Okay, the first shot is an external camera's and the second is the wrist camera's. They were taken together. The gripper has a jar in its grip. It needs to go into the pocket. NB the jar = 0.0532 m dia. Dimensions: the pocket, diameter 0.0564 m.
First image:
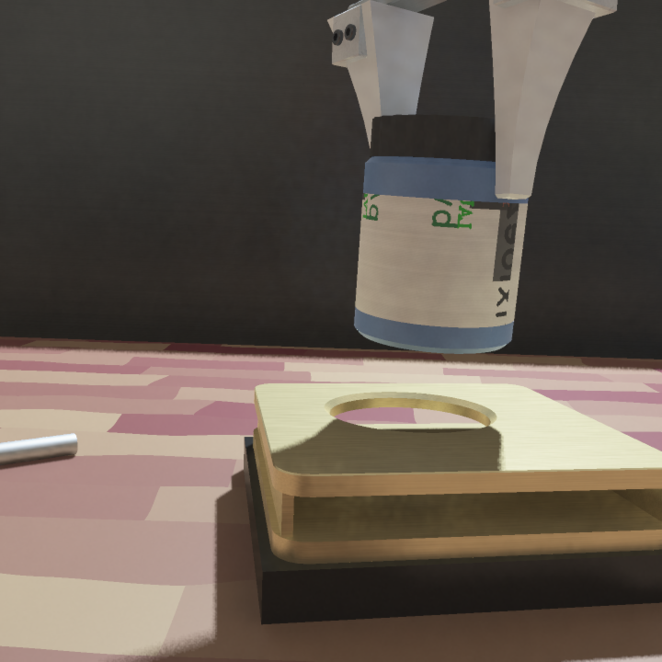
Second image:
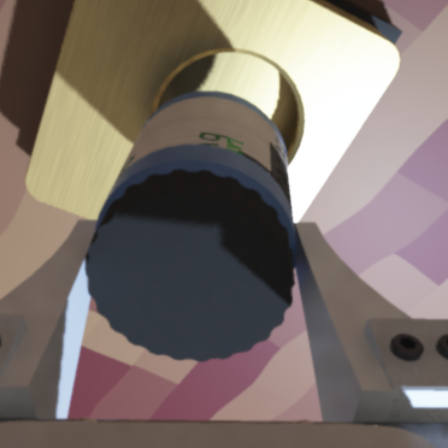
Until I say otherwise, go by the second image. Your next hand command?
Swing the jar's tail end 5.0° to the right and 2.1° further from the camera, pivoting on its leading end. Shift the jar 7.2 mm to the right and 1.5 mm nearer to the camera. Then guide it straight in.
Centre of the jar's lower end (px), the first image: [431, 335]
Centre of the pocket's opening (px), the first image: [409, 409]
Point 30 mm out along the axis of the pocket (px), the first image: [413, 325]
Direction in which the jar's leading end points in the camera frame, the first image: [-0.06, 0.98, 0.21]
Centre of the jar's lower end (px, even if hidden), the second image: [210, 165]
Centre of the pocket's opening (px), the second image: [227, 129]
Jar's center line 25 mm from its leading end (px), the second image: [204, 198]
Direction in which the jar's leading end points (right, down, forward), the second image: [0.10, -0.56, 0.82]
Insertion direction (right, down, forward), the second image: [0.01, -0.59, 0.81]
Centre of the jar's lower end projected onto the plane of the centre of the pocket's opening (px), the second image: [209, 134]
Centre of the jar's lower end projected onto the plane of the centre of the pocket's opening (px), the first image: [427, 413]
